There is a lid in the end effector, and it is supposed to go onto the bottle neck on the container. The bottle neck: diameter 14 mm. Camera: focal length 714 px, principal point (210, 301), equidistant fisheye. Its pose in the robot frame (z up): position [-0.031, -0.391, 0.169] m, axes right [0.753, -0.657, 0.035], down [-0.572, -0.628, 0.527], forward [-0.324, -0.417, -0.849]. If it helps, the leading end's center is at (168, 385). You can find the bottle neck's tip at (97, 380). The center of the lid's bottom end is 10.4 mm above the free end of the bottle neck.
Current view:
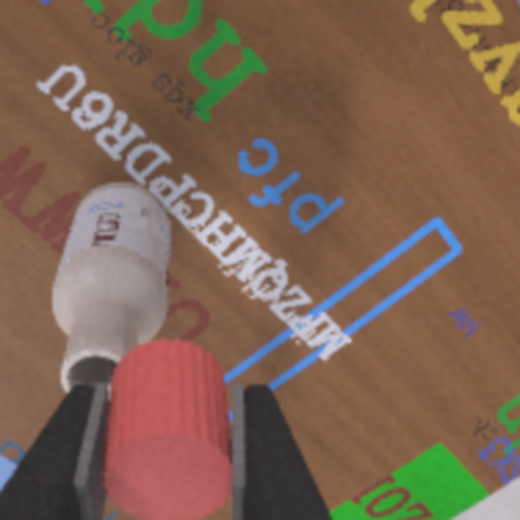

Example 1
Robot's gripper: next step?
Shift the lid 13 mm left and 9 mm to the far side. Then slide it straight on.
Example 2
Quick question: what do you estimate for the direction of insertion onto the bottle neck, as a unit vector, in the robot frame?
[0.00, 0.00, -1.00]
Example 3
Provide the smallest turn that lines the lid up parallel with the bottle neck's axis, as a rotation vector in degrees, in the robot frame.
[-1, -1, 0]
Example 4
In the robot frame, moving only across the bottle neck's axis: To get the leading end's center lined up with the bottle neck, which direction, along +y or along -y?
+y
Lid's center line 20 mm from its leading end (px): (169, 470)
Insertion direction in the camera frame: [-0.04, -0.53, 0.85]
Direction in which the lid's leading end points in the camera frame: [-0.05, -0.53, 0.85]
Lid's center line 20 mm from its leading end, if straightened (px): (167, 470)
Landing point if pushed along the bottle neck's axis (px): (169, 348)
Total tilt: 1°
